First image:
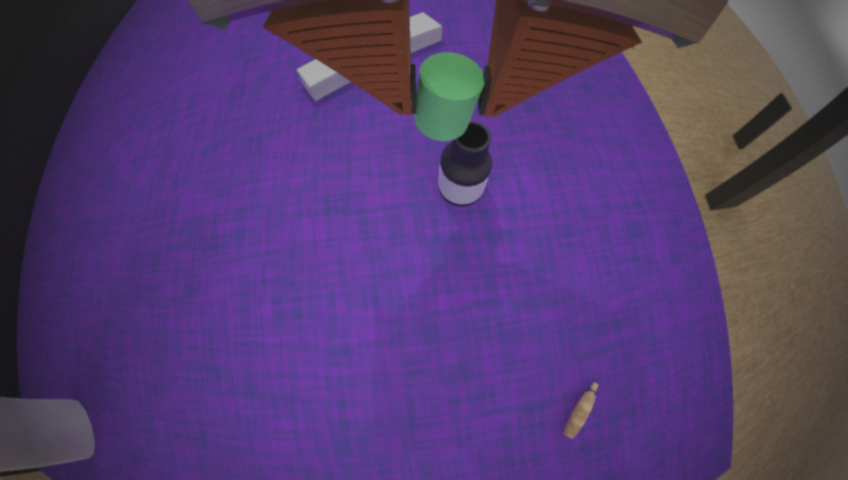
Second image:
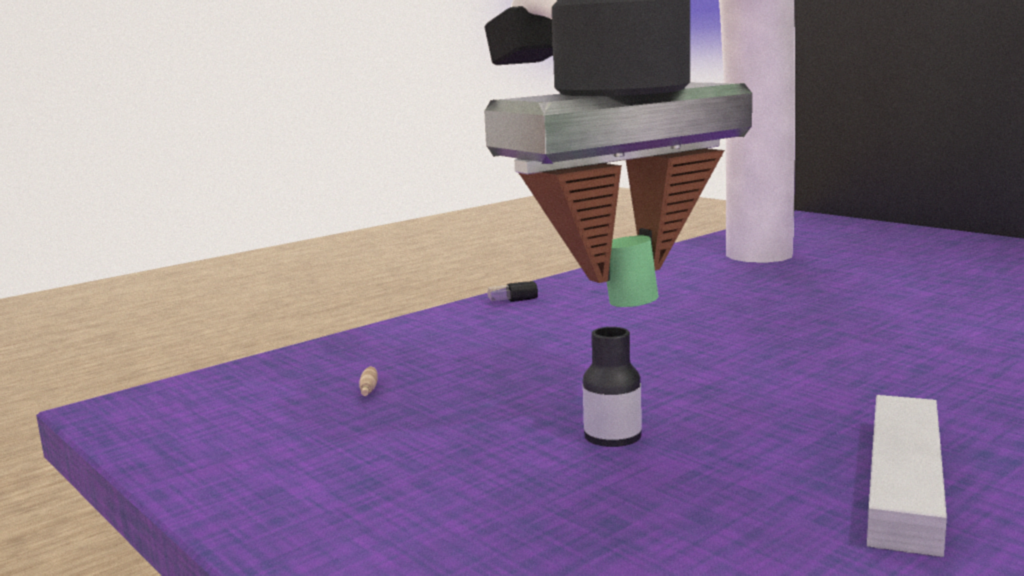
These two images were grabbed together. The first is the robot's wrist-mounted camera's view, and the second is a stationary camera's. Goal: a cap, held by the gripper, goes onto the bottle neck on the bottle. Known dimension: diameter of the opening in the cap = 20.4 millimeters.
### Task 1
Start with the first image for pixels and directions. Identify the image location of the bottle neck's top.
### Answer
(472, 135)
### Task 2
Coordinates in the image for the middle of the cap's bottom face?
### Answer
(441, 118)
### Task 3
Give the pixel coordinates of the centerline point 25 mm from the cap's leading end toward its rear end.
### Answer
(450, 82)
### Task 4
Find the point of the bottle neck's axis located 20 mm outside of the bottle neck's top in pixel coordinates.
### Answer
(478, 108)
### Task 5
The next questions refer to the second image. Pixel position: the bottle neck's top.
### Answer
(610, 332)
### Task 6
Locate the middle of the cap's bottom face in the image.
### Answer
(634, 299)
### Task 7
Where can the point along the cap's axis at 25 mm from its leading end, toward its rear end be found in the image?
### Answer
(626, 250)
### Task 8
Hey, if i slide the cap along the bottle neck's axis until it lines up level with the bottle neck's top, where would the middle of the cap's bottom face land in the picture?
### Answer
(634, 325)
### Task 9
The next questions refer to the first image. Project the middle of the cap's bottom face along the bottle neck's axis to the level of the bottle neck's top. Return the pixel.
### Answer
(440, 135)
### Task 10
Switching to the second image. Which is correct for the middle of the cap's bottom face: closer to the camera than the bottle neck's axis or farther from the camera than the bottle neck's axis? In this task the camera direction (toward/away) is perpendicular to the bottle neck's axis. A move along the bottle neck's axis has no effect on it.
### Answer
farther
